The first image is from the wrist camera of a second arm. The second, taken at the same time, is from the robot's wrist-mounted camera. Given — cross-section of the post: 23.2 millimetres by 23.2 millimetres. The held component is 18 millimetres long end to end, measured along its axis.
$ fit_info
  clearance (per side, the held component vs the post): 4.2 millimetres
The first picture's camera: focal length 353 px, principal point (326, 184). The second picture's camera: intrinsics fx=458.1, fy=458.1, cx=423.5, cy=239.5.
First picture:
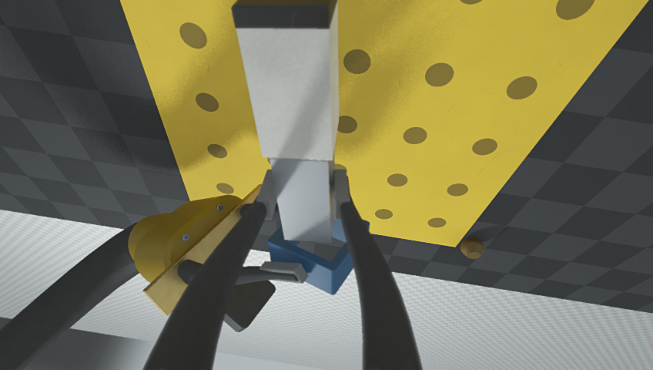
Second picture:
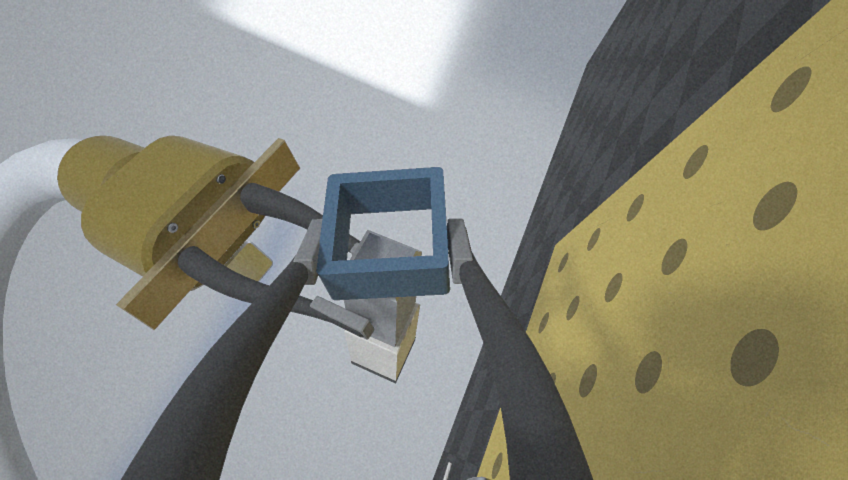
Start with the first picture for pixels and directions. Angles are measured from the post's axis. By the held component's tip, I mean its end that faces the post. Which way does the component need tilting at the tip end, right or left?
Left
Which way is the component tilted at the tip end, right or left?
Right
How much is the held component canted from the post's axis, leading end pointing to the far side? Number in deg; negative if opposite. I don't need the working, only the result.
8.4
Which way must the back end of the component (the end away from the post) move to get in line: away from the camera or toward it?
Away from the camera
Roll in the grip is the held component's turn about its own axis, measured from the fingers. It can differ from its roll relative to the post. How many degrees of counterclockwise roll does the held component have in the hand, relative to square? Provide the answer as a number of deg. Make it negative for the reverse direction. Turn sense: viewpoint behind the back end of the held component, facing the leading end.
0.1
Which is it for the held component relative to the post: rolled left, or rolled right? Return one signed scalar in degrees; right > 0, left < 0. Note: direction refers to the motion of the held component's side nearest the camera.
-24.0
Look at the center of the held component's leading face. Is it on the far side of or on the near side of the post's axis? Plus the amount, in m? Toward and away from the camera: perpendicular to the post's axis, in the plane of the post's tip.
Far side, 0.001 m
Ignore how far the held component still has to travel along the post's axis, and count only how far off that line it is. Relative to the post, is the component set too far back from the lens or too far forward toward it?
Too far back from the lens, 1 mm.
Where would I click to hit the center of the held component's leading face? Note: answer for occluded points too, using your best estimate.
(320, 230)
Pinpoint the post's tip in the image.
(311, 225)
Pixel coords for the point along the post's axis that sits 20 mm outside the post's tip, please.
(313, 248)
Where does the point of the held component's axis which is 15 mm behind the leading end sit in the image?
(320, 250)
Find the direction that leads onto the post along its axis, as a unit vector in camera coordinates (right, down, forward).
[-0.03, -0.72, -0.69]
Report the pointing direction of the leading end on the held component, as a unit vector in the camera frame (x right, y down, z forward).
[0.00, -0.82, -0.58]
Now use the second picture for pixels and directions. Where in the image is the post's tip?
(381, 262)
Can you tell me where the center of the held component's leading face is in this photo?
(391, 246)
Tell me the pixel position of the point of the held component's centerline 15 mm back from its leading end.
(385, 222)
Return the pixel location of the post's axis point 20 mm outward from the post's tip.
(380, 233)
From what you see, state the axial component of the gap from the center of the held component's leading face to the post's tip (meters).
0.006 m
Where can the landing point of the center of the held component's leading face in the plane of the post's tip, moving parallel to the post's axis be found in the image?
(391, 255)
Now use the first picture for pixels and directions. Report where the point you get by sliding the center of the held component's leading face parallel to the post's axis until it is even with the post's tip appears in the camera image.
(319, 223)
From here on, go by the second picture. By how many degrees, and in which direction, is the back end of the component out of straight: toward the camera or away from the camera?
3.1°, away from the camera
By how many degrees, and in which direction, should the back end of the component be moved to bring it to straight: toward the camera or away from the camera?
3.1°, toward the camera
